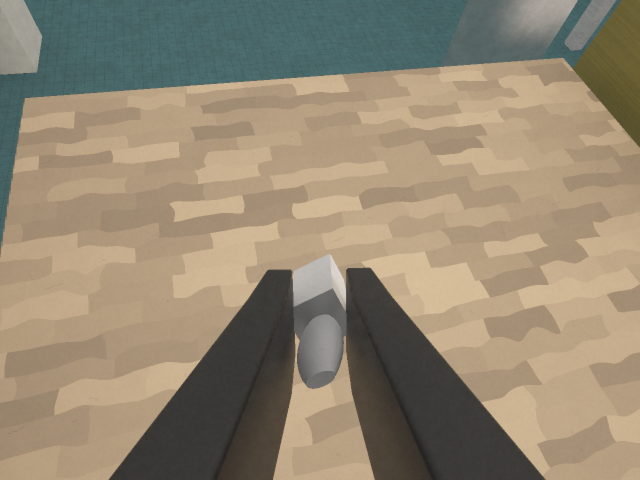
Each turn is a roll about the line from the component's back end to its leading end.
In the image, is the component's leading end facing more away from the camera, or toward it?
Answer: away
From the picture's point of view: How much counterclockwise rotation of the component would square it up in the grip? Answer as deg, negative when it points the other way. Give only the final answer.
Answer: -26
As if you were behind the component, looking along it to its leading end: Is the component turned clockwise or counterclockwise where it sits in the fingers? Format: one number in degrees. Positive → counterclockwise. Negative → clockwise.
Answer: +26
